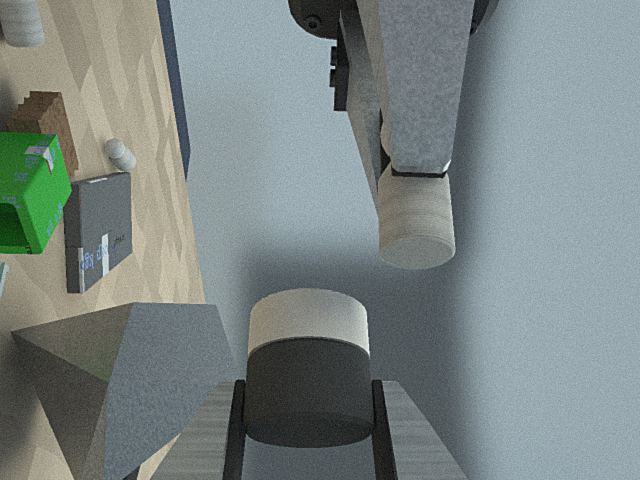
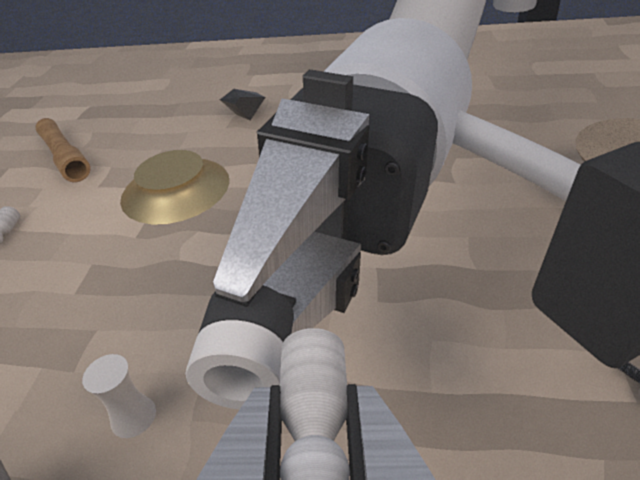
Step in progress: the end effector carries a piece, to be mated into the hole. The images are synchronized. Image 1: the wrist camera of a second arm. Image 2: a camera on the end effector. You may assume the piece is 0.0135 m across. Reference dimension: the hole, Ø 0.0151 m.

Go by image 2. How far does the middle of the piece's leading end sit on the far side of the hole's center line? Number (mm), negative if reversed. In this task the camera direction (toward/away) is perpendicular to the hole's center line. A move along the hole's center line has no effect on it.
-22.7

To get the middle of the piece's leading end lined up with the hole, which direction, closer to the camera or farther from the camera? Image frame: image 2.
Farther

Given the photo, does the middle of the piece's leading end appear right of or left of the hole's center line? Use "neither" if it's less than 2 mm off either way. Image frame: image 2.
Right

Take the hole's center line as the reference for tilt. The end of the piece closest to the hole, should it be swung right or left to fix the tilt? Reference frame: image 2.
It should be swung right.

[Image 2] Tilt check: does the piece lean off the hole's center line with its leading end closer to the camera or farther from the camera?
Farther

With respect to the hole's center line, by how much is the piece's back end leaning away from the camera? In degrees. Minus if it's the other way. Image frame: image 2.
-4
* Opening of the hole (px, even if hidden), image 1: (308, 314)
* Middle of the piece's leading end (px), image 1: (416, 255)
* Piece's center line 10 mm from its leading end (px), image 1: (414, 207)
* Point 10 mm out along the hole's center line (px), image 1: (308, 273)
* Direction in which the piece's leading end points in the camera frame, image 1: [-0.05, 0.88, -0.47]
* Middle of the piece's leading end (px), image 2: (312, 348)
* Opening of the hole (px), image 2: (233, 383)
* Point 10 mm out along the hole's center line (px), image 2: (224, 421)
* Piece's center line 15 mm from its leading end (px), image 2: (313, 409)
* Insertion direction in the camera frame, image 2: [0.10, -0.65, 0.76]
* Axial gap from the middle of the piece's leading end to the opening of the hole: 2.2 mm
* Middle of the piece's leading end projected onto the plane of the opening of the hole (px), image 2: (313, 339)
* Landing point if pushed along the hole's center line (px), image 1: (418, 265)

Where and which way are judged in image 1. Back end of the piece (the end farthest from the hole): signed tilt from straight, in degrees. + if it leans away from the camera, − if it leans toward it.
-6°

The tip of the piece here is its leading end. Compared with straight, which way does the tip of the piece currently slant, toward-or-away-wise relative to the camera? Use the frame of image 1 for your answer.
Away from the camera
